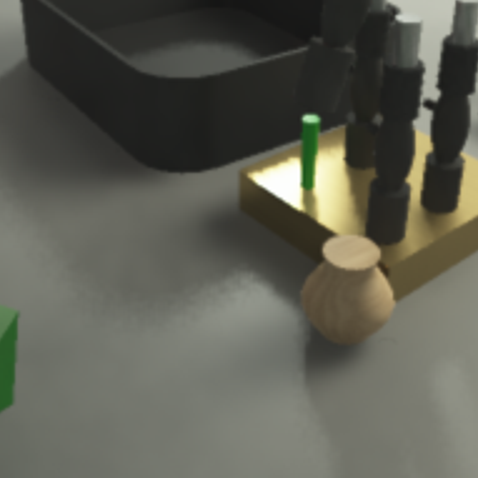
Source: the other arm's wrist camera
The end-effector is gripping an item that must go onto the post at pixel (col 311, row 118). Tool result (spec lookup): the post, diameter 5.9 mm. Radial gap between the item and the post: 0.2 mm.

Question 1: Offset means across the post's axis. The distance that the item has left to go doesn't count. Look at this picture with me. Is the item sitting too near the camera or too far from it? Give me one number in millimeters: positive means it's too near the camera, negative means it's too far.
+40.5 mm
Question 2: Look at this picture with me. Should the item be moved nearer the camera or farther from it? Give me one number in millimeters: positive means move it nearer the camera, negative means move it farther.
-40.5 mm
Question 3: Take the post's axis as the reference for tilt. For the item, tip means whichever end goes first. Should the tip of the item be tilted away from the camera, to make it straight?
Yes
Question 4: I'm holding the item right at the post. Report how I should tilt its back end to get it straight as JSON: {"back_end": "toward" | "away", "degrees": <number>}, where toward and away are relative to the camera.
{"back_end": "toward", "degrees": 13}
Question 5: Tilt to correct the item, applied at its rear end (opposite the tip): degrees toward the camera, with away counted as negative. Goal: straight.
13°
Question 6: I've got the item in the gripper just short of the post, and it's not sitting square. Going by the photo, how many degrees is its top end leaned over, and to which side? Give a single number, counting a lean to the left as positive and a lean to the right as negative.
-15°
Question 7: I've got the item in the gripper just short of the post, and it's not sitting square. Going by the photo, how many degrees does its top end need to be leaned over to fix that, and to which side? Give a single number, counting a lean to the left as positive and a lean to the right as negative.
15°
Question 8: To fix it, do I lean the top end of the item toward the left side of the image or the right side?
Left side
